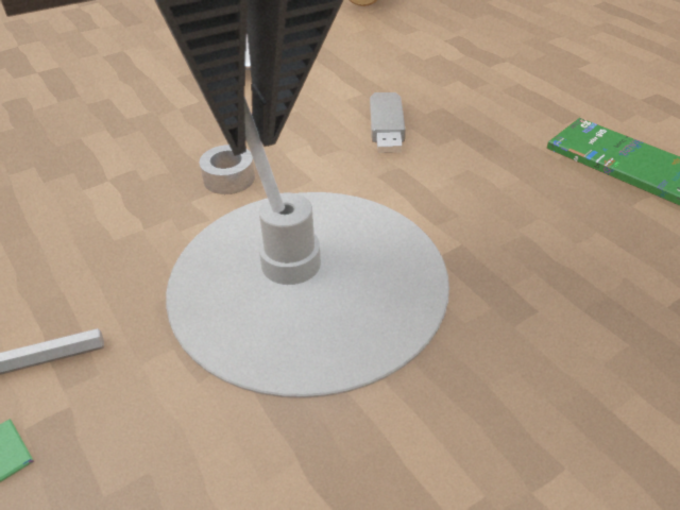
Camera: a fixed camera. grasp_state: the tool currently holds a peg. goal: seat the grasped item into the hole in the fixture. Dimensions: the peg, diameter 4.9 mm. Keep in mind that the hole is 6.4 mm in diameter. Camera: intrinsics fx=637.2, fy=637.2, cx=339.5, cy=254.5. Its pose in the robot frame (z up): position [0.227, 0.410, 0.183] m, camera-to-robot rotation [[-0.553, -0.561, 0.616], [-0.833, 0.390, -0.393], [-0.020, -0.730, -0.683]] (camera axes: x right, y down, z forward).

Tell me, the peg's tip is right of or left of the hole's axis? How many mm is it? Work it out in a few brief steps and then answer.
Leading end at (278, 209), hole at (285, 208)
Gap along the axis ≈ 0.7 mm
Pushed straight in, it lands at (278, 210)
Its miss has a component of 6.9 px left
Scale that way ≈ 2.65 px/mm
Offset = 6.9 / 2.65 = 2.6 mm
Final answer: Left, 2.6 mm
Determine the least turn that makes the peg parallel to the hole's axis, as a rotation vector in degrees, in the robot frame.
[7, -12, 0]
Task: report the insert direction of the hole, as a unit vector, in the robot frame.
[0.00, 0.00, -1.00]
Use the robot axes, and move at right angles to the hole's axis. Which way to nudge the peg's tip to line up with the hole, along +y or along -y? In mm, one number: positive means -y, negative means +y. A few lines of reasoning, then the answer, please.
Move right ≈ 2.6 mm, along [-0.44, -0.90, 0.00]
Move farther from the camera ≈ 0.9 mm, along [0.90, -0.44, 0.00]
y: 2.6 × -0.9 + 0.9 × -0.44 = -2.7 mm
Final answer: 2.7
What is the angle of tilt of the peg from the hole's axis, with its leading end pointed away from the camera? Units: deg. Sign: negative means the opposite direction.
-8
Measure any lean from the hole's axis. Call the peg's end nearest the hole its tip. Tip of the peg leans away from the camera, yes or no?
No
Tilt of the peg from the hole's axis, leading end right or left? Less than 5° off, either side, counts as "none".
Right
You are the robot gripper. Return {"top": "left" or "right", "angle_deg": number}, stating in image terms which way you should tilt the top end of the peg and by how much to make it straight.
{"top": "right", "angle_deg": 12}
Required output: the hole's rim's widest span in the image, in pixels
17 px
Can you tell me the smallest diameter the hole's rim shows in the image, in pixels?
10 px
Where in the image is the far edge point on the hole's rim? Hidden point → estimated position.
(285, 203)
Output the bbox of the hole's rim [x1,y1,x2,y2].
[277, 203, 293, 213]
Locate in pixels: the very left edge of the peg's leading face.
(272, 211)
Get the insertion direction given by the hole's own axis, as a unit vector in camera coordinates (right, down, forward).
[0.02, 0.73, 0.68]
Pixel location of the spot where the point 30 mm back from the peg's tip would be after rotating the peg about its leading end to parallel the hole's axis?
(271, 141)
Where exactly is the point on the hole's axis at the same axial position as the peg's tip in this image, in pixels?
(285, 207)
